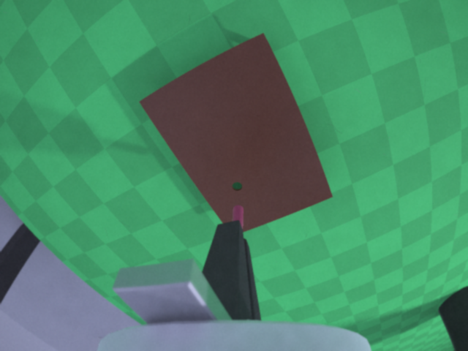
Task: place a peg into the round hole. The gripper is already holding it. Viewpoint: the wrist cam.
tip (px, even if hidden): [238, 208]
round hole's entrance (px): [237, 186]
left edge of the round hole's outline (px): [231, 186]
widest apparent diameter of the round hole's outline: 10 px
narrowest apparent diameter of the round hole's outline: 9 px
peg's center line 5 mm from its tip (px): [238, 214]
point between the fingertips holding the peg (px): [233, 235]
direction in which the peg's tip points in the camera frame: [0.05, -0.51, 0.86]
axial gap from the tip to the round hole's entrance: 21 mm
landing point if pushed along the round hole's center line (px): [238, 187]
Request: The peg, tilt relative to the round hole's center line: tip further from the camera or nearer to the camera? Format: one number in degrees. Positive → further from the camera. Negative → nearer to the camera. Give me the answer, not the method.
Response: 0
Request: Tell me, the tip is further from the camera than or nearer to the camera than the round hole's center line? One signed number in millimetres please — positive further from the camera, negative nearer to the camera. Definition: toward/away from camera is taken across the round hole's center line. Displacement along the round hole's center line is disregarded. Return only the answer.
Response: 1
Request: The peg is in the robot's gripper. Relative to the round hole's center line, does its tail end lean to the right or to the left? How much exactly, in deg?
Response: 2° left
